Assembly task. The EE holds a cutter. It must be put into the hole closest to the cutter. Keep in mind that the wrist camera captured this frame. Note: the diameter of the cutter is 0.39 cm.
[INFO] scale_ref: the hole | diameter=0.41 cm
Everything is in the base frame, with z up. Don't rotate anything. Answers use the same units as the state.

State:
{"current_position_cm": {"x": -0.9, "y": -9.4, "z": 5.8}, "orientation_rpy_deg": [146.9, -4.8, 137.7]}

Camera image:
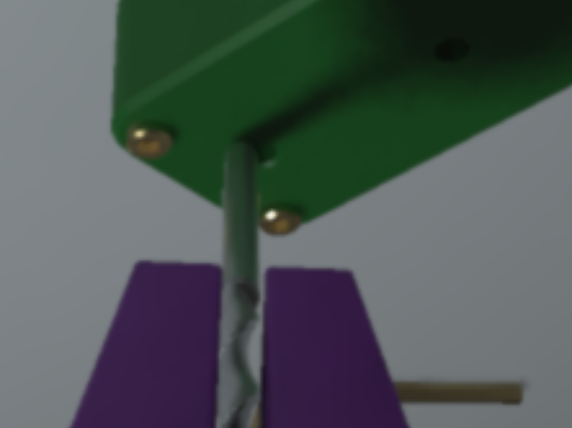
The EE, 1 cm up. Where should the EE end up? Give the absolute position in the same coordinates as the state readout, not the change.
{"x": -0.9, "y": -9.4, "z": 6.8}
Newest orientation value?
[146.9, -4.8, 137.7]
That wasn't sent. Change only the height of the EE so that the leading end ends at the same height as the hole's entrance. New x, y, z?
{"x": -0.9, "y": -9.4, "z": 5.6}
